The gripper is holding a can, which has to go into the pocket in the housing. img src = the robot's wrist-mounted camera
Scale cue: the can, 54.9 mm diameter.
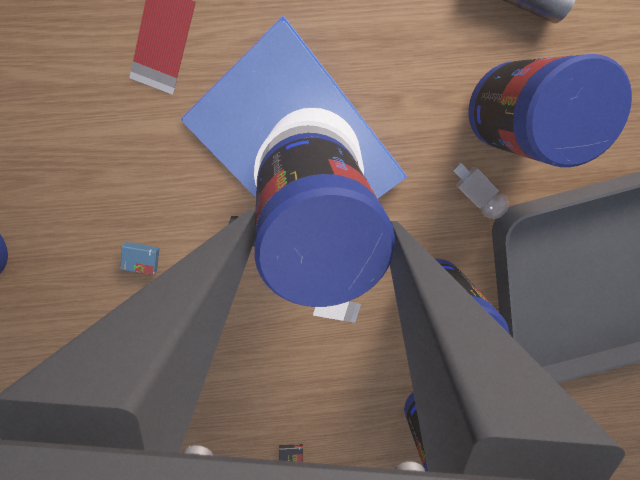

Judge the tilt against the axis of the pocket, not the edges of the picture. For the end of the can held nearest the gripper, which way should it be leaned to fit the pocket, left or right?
left

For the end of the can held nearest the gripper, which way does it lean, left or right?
right

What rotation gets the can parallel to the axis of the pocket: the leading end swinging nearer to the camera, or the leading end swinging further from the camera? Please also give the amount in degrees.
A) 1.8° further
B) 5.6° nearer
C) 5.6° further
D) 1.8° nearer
A

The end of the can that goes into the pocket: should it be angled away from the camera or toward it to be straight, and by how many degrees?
Away from the camera, 1.8°

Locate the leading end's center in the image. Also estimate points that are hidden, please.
[308, 182]

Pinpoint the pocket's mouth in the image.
[308, 176]

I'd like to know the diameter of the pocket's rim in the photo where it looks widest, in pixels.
102 px

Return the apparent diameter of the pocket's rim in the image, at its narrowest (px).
96 px

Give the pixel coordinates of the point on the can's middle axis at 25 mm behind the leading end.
[313, 202]

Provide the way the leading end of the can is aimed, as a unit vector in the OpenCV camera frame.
[-0.13, -0.51, 0.85]

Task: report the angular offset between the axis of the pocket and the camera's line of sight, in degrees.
19.0°

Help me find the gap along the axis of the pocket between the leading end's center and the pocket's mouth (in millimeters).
7.3 mm

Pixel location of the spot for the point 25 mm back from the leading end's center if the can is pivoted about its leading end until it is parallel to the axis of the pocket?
[304, 199]

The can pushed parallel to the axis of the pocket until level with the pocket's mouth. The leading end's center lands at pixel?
[309, 177]
